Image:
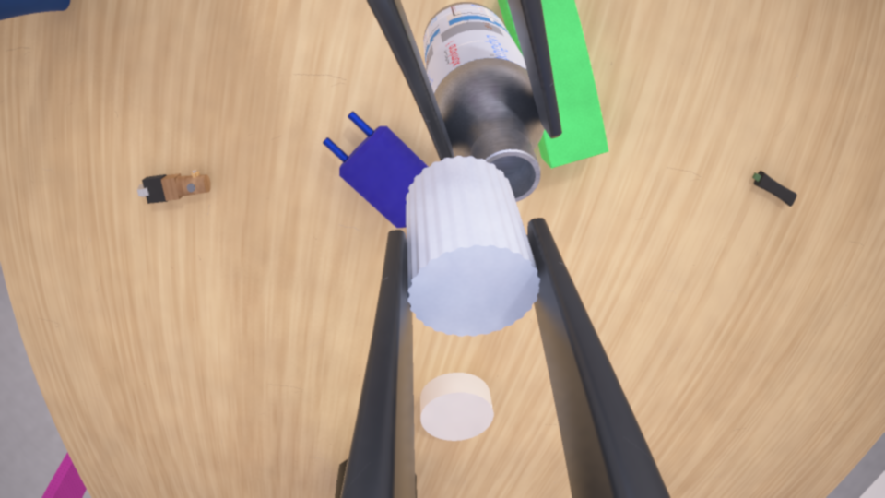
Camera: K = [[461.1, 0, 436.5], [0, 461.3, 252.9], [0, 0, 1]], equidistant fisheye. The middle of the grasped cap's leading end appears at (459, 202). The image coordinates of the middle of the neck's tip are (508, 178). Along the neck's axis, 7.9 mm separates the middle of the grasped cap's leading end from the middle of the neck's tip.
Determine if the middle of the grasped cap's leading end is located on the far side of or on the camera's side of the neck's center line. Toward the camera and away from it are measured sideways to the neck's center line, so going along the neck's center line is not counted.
Camera's side

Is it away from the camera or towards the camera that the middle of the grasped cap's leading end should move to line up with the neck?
Away

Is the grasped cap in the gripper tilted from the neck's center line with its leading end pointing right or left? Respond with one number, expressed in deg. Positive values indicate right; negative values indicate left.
-1

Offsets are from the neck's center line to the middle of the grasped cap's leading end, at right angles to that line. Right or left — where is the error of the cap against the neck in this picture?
Left

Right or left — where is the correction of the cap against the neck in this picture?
Right

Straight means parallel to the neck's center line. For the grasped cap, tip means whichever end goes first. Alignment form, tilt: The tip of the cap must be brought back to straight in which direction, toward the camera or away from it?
The tip must be brought back 3° toward the camera.

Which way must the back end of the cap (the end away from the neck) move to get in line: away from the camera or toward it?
Away from the camera

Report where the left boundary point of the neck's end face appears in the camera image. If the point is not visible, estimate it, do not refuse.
(475, 185)

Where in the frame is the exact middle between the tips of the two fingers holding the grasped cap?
(467, 248)

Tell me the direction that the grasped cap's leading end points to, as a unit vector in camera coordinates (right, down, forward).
[-0.06, -0.67, 0.74]

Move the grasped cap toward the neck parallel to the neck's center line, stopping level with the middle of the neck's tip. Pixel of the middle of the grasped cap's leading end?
(456, 178)
